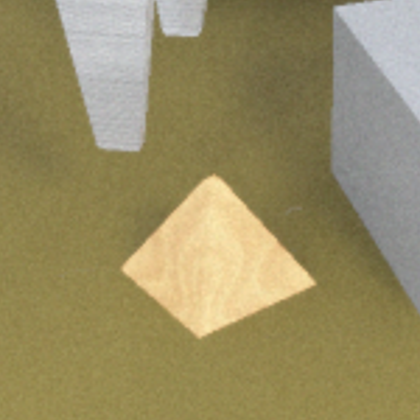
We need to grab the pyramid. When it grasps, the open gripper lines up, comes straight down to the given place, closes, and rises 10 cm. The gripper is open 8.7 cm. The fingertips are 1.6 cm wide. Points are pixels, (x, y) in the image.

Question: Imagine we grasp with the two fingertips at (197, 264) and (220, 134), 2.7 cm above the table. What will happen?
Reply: It slips out of the fingers as they lift.
